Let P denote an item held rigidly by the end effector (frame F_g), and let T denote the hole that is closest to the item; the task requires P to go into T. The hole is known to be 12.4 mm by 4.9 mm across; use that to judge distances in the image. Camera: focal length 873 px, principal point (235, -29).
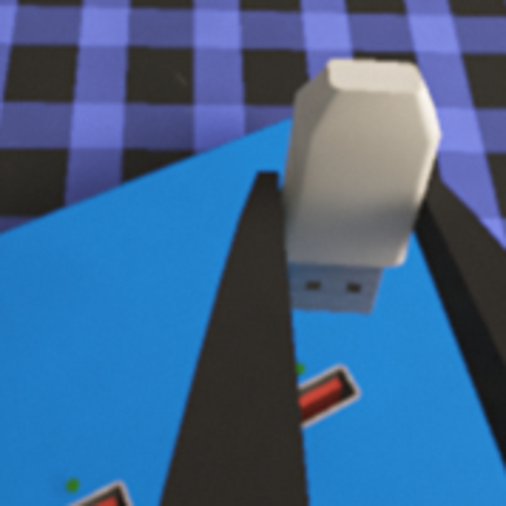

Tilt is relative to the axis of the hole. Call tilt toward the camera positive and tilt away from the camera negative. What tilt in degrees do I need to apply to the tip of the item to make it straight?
-5°

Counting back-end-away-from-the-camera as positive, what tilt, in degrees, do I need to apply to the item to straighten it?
-5 degrees

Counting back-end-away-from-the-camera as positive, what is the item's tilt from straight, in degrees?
5 degrees

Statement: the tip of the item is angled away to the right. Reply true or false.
false

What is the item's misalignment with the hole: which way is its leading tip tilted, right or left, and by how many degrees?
Left, 4 degrees

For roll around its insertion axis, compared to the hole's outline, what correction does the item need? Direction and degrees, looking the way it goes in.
Counterclockwise 27°
